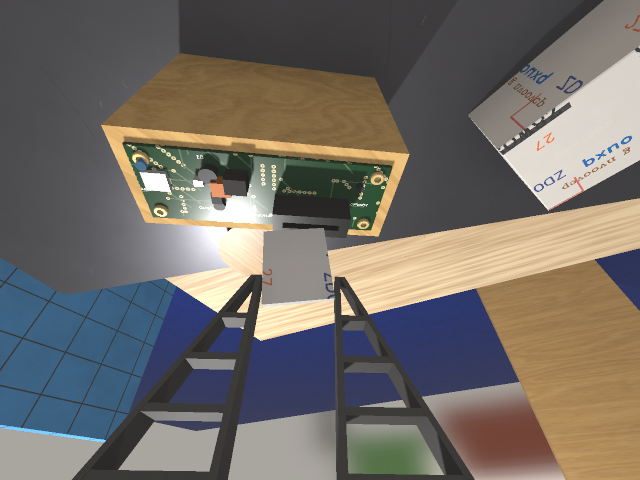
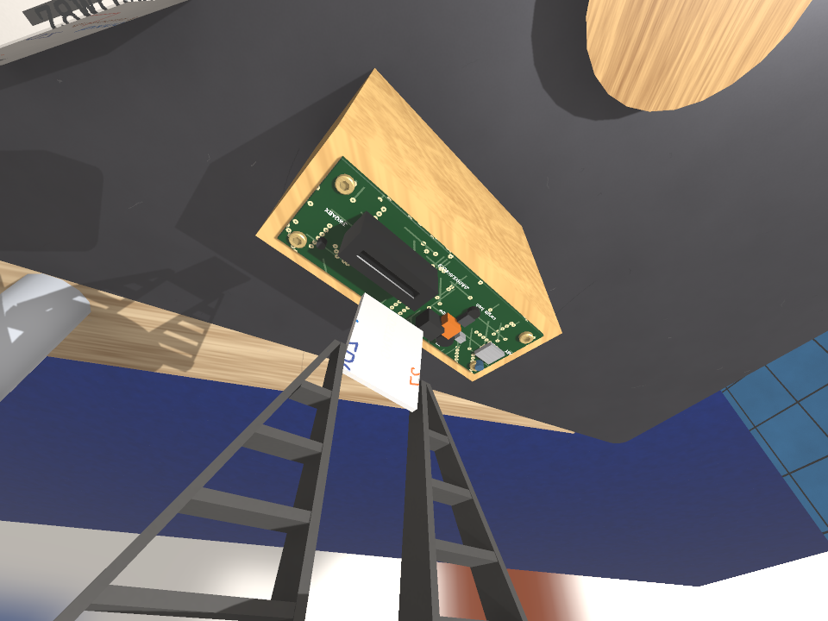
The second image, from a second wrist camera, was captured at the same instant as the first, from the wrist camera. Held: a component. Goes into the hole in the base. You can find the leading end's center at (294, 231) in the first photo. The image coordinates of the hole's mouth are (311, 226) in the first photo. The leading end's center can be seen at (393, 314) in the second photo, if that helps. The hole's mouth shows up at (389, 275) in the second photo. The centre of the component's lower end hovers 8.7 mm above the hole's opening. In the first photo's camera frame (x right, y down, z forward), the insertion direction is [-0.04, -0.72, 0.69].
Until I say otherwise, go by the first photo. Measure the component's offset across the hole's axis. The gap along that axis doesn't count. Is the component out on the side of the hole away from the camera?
No

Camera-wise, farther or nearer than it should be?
Nearer
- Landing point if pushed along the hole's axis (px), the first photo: (294, 216)

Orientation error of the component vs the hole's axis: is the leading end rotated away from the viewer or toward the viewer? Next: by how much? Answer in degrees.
Toward, 2.0°

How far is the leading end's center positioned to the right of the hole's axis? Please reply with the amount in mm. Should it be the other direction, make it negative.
-7

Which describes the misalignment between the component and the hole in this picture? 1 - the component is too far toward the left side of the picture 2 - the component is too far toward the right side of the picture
1

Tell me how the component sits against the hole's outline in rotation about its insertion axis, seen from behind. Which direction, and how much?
Counterclockwise, 4.9 degrees

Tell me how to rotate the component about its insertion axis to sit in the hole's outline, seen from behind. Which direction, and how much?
Clockwise, 4.9 degrees
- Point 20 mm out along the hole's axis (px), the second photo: (384, 317)
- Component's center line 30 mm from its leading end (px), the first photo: (298, 297)
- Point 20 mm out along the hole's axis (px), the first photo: (311, 262)
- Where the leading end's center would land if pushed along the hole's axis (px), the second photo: (395, 297)

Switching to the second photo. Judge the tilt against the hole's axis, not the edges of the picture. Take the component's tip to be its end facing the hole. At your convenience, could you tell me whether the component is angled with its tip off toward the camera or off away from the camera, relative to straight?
Away

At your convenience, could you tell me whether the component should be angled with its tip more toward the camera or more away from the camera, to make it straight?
Toward

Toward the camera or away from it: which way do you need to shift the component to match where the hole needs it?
Toward

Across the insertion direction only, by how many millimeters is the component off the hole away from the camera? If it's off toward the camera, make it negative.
+9 mm

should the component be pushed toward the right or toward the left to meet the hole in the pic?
toward the left

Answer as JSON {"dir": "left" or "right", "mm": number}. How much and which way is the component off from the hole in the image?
{"dir": "right", "mm": 3}
